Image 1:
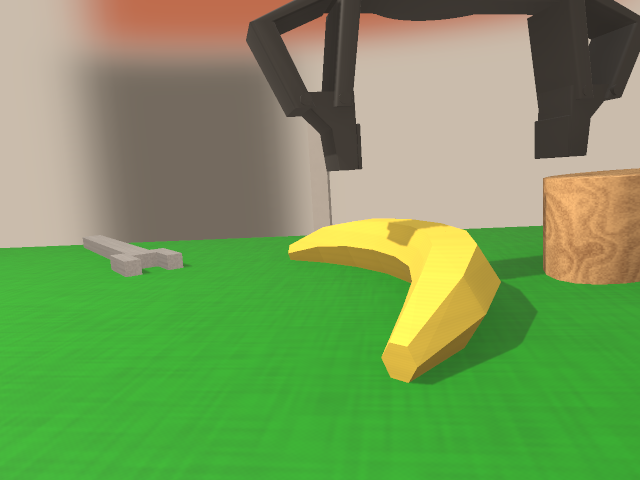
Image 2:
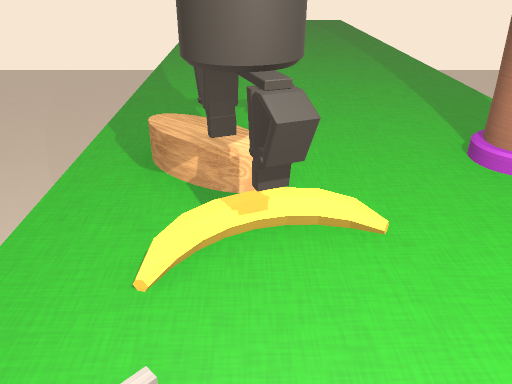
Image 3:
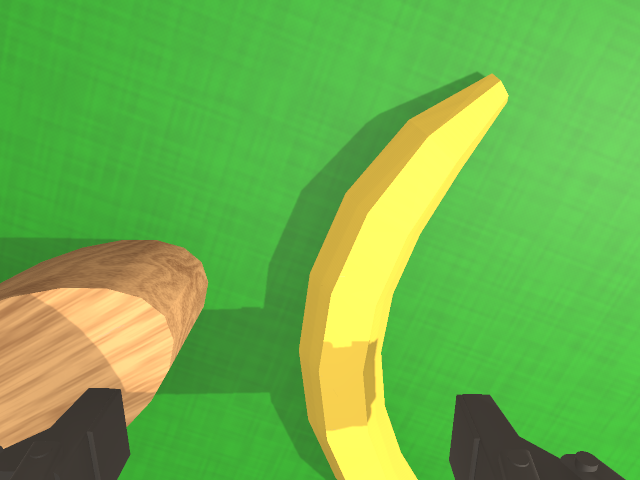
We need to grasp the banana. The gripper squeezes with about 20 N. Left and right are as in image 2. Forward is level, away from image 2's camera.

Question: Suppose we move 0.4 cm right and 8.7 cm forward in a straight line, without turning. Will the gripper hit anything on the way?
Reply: No.
